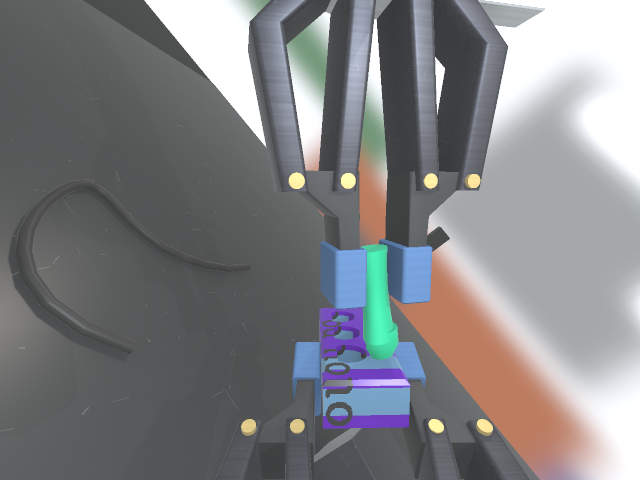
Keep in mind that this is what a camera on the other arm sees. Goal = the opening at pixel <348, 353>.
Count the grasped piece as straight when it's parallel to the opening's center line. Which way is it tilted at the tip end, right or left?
right
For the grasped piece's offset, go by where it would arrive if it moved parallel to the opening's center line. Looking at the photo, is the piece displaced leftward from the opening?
No
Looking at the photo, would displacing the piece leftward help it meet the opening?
Yes
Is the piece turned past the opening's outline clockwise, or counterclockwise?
clockwise
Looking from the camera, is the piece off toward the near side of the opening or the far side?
Near side
